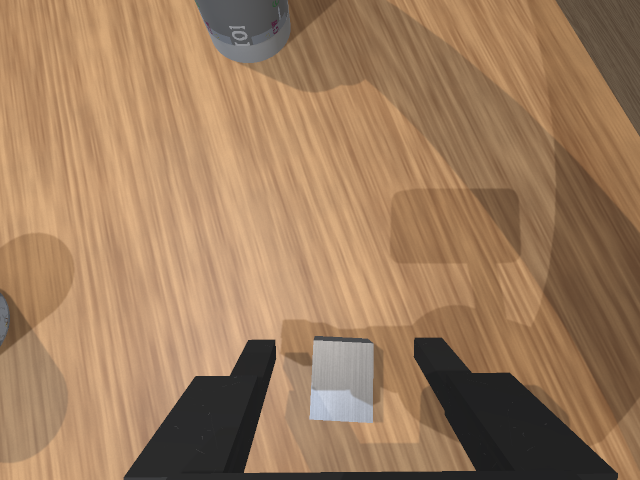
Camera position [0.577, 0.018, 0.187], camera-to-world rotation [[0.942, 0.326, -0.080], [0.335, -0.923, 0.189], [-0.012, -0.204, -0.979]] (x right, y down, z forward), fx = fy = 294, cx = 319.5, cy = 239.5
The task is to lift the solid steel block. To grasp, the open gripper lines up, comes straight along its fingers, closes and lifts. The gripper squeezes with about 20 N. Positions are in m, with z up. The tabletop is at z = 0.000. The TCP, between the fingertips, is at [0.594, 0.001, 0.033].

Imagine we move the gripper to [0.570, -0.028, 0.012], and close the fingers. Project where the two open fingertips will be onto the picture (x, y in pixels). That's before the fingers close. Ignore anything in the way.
[222, 378] and [345, 377]

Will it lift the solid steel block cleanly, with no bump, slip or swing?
No.
